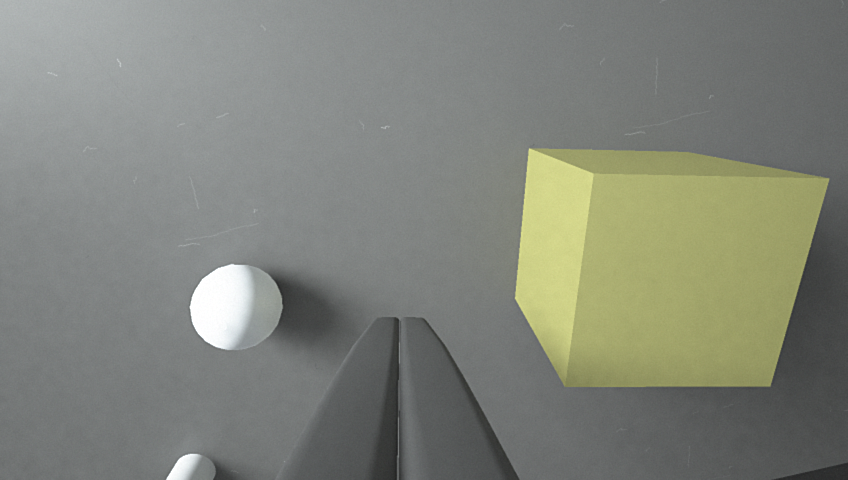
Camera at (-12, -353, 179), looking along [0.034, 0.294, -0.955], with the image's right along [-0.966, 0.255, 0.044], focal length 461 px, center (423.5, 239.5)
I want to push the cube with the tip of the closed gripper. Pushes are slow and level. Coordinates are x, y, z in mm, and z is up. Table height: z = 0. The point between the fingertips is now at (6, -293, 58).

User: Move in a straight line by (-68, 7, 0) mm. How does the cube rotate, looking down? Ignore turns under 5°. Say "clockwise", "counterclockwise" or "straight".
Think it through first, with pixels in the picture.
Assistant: The push goes from (399, 325) to (633, 287).
In the picture, it goes mostly right.
The center of mass is at (634, 252). Projected to the push's height, it's at (678, 281).
The push's line passes through the center of mass.
Pushing right, through the center of mass, slides it with almost no turn.
Answer: straight

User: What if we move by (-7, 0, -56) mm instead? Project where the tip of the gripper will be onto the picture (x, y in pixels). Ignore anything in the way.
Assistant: (416, 257)

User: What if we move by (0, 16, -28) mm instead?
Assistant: (412, 327)

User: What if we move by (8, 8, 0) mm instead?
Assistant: (382, 356)
